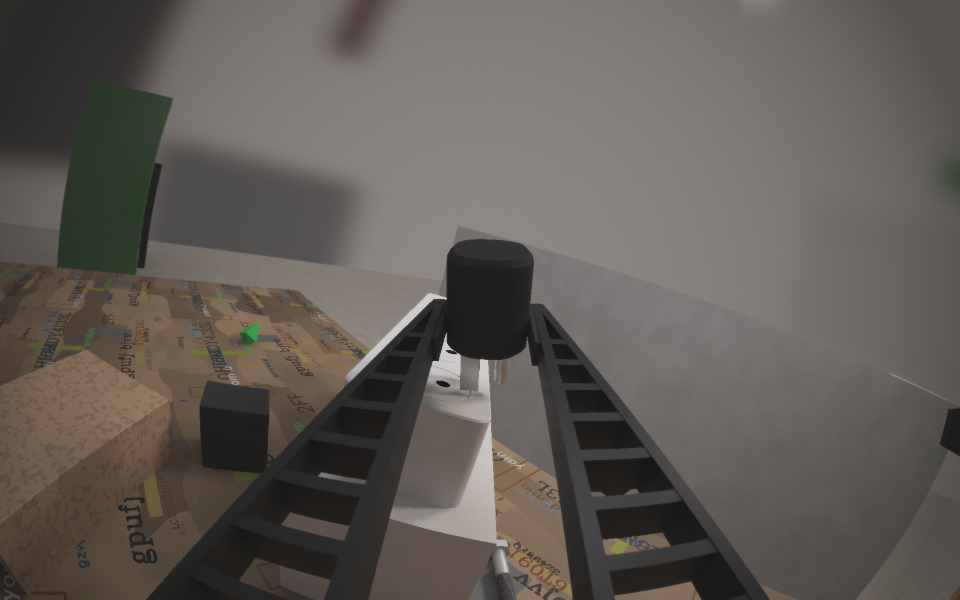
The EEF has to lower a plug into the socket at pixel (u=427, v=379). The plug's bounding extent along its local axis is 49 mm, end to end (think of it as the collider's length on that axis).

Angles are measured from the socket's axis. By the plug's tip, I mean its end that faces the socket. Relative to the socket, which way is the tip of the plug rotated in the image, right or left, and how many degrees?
Right, 13 degrees
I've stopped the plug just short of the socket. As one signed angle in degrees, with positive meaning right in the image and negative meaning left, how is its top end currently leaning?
-13°
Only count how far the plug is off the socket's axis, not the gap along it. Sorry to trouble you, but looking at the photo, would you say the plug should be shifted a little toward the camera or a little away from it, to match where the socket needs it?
toward
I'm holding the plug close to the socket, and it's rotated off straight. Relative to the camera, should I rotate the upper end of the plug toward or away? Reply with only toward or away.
away
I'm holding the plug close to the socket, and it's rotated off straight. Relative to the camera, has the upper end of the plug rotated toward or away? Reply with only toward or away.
toward
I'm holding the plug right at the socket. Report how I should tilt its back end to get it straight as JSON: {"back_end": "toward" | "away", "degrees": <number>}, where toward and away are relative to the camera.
{"back_end": "away", "degrees": 14}
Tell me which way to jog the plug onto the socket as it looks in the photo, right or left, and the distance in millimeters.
Left, 19.8 millimeters
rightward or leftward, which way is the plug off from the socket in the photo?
rightward
